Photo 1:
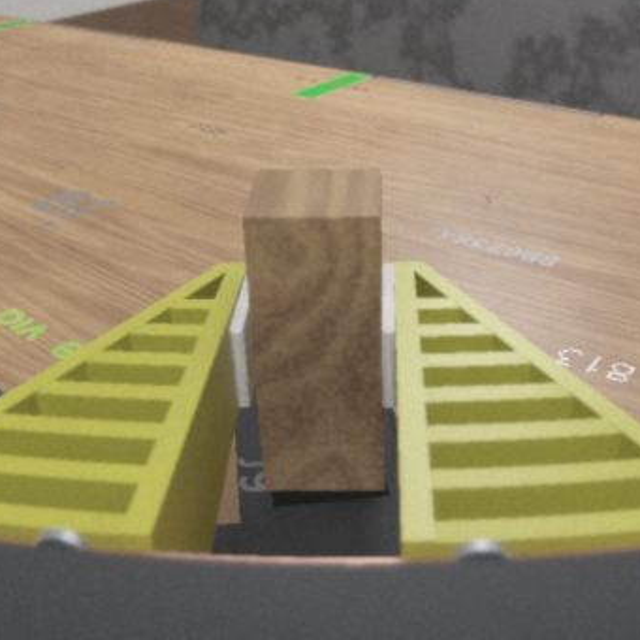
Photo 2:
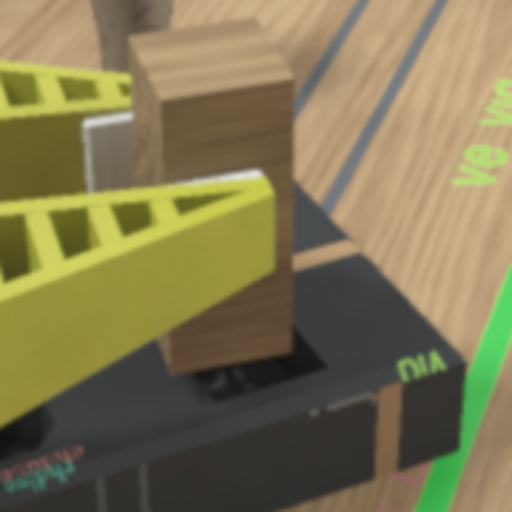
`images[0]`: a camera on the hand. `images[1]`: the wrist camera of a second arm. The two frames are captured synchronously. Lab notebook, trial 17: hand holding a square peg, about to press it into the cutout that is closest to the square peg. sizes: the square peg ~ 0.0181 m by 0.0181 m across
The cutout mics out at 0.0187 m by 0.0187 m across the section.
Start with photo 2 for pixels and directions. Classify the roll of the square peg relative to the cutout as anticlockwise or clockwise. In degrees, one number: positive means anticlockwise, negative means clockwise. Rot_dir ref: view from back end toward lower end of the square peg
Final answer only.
-10

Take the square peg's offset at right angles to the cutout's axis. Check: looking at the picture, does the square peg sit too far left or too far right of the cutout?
Too far left

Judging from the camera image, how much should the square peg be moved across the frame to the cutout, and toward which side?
4.4 mm toward the right

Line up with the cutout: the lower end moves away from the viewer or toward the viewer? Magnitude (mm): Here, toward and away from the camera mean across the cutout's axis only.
away, 2.1 mm
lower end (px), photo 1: [327, 455]
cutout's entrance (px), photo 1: [325, 467]
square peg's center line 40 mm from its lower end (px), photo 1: [317, 229]
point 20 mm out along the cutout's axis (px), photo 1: [320, 368]
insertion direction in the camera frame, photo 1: [0.02, 0.96, 0.26]
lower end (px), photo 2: [215, 326]
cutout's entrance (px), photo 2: [245, 350]
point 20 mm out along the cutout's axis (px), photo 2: [244, 242]
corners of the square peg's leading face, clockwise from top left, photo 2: [141, 301], [255, 281], [291, 352], [171, 374]
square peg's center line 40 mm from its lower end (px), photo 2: [210, 93]
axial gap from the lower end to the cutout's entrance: 6.3 mm
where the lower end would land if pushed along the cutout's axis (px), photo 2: [215, 359]
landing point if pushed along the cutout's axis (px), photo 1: [329, 485]
